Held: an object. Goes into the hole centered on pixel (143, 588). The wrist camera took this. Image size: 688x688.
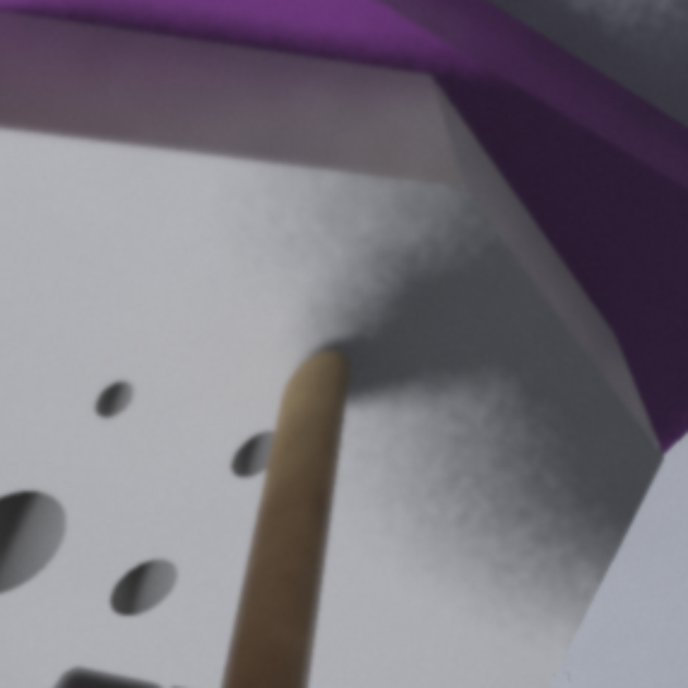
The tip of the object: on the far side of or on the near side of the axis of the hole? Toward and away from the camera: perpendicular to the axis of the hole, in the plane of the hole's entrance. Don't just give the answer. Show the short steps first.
Tip at (315, 387), hole at (143, 588)
Gap along the axis ≈ 1.9 mm
Pushed straight in, it lands at (314, 375)
Its miss has a component of 205.7 px to the near side
Scale that way ≈ 6.3 px/mm
Offset = 205.7 / 6.3 = 32.7 mm
Answer: Near side
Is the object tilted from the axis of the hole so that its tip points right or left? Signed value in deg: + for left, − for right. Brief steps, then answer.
Tip at (315, 387)
30 mm back along its center line: (274, 625)
If it were straight, that would be at (340, 646)
The difference has a component of 67.0 px left
At about 12.63 px/mm, that's 67.0 / 12.63 = 5.3 mm
Its back end leans asin(5.3 / 30) = 10° that way, so its tip points right
Answer: -10
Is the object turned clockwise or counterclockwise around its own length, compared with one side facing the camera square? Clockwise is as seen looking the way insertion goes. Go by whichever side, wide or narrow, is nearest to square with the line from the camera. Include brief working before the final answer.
Across its tip, its midline runs from (291, 376) to (339, 399)
Square to the camera, that would run from (288, 383) to (342, 392)
So it's rolled about 20° clockwise
Answer: Clockwise
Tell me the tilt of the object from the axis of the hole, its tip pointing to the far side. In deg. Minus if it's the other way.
5
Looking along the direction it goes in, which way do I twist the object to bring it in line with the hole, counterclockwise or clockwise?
Twist it 5° clockwise.
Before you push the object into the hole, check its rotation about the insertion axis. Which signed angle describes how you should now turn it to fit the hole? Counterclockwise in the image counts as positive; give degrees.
-5°
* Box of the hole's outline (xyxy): [110, 559, 177, 616]
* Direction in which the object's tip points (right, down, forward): [0.05, -0.52, 0.85]
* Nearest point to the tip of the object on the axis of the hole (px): (142, 601)
